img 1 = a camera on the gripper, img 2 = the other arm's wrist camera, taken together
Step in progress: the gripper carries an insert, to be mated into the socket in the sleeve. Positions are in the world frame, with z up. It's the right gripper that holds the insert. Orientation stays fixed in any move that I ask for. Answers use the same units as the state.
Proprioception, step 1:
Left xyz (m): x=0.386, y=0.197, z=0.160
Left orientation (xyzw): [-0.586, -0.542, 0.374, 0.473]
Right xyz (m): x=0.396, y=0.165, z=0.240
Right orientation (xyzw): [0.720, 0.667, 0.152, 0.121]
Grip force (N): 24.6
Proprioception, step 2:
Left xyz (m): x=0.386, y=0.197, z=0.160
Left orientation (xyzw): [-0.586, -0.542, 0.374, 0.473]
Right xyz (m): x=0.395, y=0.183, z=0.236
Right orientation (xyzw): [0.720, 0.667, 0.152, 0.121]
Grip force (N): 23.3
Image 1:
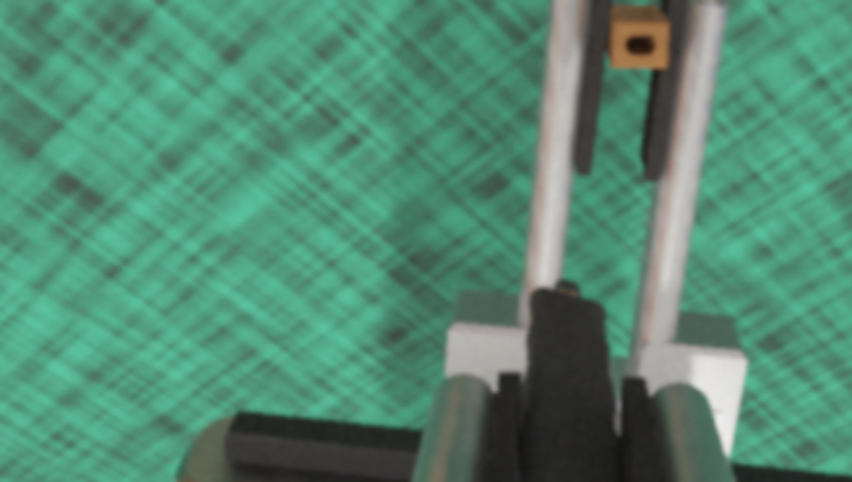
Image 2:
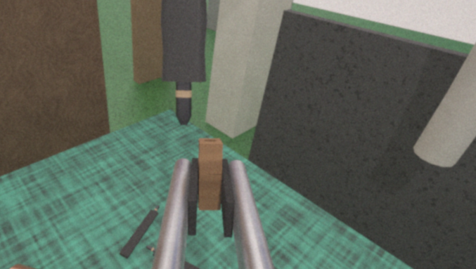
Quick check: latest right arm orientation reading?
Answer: [0.720, 0.667, 0.152, 0.121]
